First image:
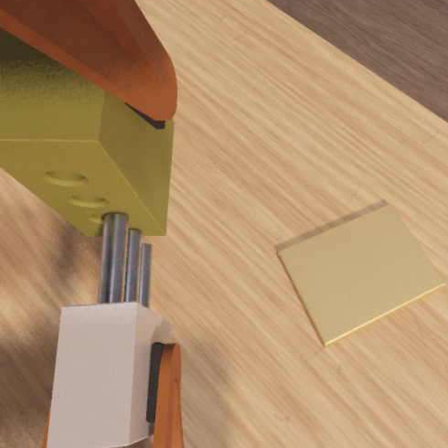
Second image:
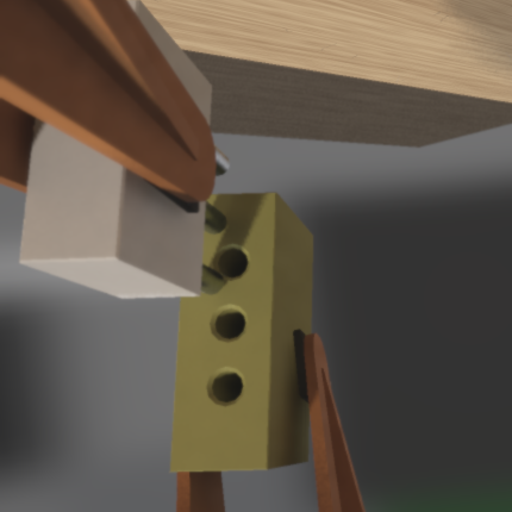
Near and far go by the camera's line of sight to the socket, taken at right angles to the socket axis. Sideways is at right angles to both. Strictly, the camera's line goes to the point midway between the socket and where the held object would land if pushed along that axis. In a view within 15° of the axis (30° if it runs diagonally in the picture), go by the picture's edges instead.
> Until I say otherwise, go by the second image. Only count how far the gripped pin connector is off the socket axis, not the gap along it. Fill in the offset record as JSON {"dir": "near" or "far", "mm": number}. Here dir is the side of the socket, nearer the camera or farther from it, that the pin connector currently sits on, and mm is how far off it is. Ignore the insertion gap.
{"dir": "far", "mm": 13.4}

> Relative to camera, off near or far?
Far

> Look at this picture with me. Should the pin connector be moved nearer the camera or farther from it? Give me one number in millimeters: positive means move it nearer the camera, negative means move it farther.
+13.4 mm

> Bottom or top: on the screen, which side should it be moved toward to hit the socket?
bottom

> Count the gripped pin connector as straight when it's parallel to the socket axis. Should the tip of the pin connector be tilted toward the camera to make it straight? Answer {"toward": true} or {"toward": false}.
{"toward": false}

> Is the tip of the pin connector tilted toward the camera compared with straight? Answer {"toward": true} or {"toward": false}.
{"toward": true}

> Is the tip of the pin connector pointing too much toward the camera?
Yes
